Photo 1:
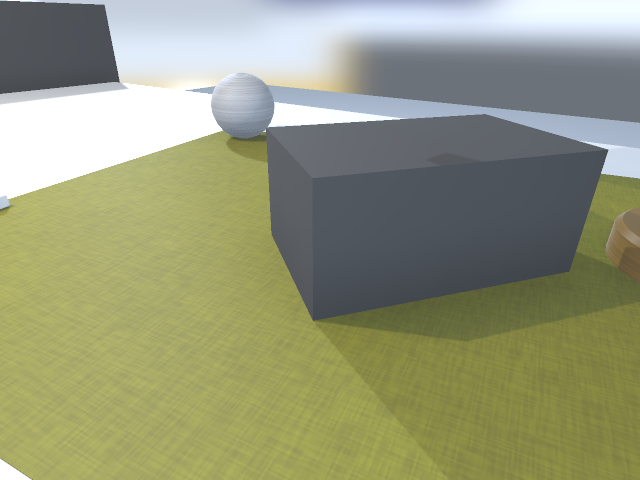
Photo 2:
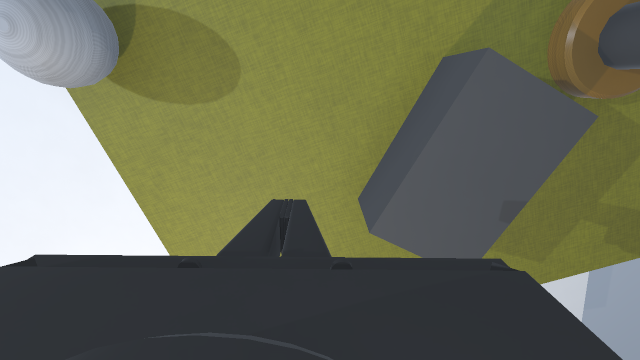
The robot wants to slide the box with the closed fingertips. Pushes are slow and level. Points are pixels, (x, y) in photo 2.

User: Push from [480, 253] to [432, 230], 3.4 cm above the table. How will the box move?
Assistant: It slides, and turns clockwise by about 20° (seen from above).
